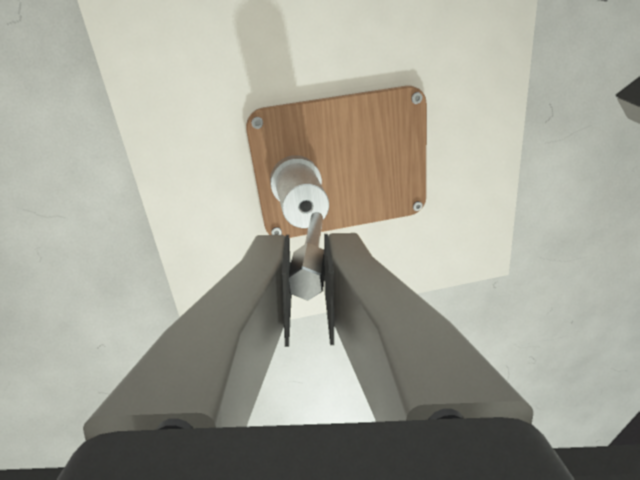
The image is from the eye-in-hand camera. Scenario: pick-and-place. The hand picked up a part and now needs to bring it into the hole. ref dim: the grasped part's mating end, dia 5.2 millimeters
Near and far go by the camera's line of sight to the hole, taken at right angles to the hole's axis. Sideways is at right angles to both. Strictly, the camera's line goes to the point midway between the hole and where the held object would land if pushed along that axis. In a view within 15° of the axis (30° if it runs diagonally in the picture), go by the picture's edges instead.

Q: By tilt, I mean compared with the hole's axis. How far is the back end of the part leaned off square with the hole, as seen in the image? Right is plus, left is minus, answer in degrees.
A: -11°
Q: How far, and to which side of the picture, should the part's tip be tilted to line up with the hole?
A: 11° to the left
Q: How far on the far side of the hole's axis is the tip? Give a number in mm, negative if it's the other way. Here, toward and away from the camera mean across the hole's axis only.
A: 2
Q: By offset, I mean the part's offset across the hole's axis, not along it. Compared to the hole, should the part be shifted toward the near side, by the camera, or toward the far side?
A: Toward the near side, 2 mm.
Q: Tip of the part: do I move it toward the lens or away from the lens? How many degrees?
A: Toward the lens, 9°
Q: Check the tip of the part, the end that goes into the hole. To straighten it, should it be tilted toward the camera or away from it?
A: Toward the camera
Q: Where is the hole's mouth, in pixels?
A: (306, 206)
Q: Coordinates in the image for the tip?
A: (316, 217)
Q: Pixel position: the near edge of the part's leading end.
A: (314, 211)
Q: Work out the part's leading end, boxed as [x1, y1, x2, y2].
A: [310, 211, 323, 223]
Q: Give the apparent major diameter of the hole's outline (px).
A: 13 px
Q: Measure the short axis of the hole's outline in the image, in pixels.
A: 12 px
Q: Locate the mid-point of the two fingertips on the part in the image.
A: (307, 265)
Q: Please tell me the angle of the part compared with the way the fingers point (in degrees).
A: 6 degrees
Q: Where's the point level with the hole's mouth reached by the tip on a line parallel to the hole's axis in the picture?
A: (313, 209)
